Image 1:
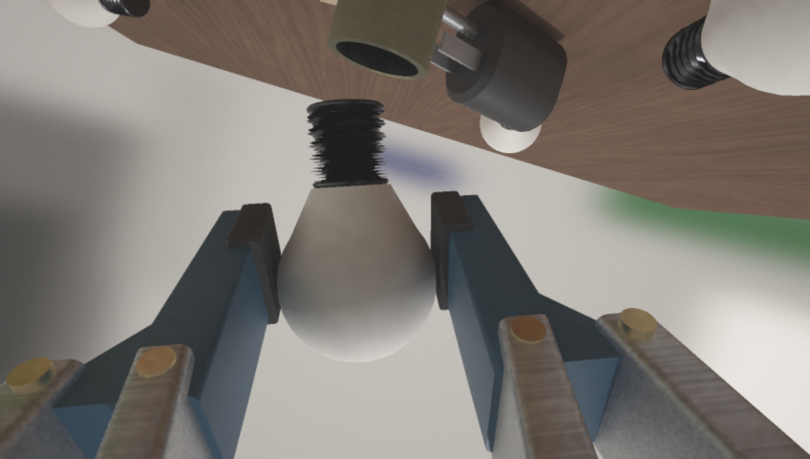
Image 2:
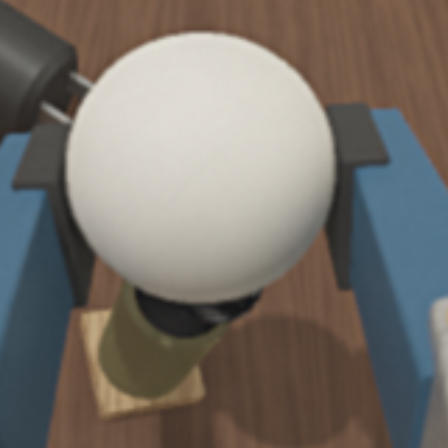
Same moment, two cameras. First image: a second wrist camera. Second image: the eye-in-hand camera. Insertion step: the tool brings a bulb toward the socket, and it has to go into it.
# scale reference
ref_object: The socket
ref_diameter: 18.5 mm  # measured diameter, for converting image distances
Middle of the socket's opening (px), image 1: (377, 60)
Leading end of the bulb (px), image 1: (345, 105)
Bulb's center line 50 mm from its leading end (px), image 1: (362, 334)
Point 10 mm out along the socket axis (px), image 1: (365, 105)
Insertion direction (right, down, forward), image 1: [0.27, -0.96, -0.07]
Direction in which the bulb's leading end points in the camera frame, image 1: [-0.06, -0.99, -0.10]
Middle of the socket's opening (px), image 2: (181, 292)
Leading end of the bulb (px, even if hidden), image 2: (218, 281)
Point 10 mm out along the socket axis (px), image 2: (194, 271)
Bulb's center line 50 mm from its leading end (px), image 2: (192, 112)
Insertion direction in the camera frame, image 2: [-0.35, 0.52, 0.78]
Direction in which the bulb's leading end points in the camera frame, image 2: [-0.02, 0.53, 0.85]
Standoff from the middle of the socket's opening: 1.16 cm
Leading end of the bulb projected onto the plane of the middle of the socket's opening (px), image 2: (201, 304)
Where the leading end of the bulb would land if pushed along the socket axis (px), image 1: (359, 51)
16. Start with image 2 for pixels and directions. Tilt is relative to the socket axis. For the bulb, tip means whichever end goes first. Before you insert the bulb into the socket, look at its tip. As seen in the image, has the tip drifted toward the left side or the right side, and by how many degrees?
The right side, 19 degrees
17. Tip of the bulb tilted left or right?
Right
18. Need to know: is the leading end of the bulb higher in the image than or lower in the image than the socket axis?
Lower
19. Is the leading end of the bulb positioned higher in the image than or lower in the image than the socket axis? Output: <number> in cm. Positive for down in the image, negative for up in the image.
0.18
